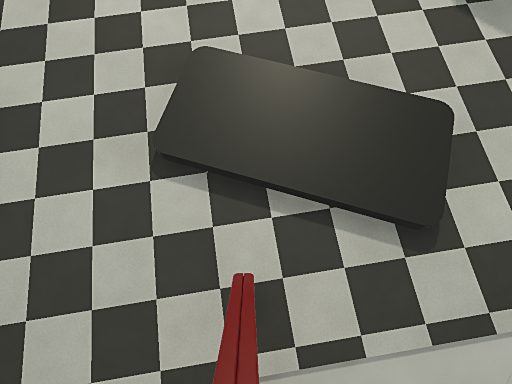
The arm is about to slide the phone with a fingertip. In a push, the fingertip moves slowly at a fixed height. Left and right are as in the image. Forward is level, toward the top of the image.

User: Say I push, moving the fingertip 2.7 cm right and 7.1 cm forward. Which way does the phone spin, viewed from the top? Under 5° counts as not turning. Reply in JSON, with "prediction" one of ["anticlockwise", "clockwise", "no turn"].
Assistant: {"prediction": "no turn"}
